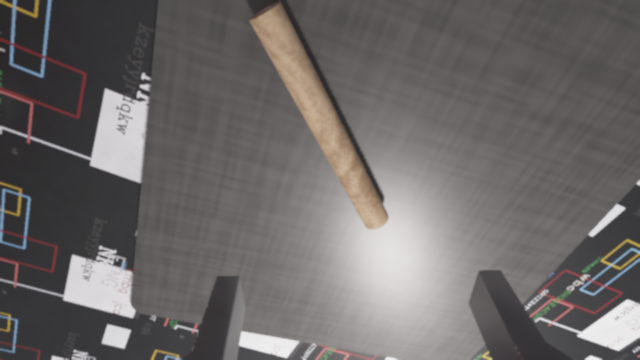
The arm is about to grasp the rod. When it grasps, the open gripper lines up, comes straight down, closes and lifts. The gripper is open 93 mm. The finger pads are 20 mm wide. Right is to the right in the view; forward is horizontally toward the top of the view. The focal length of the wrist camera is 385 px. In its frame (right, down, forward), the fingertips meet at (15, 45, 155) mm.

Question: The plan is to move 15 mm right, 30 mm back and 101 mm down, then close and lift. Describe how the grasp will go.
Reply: It slips out of the fingers as they lift.

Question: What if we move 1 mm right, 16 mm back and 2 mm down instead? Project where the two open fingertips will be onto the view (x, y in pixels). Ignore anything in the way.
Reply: (249, 313) and (465, 308)

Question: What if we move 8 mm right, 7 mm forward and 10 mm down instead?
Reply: (262, 261) and (487, 256)

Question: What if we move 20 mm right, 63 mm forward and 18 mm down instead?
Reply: (287, 129) and (551, 125)

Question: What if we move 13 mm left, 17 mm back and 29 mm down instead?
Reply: (228, 268) and (418, 264)

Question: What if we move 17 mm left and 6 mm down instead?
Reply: (203, 282) and (427, 277)

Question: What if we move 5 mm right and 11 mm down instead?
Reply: (258, 271) and (475, 266)

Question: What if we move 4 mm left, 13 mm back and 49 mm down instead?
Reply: (251, 236) and (427, 232)
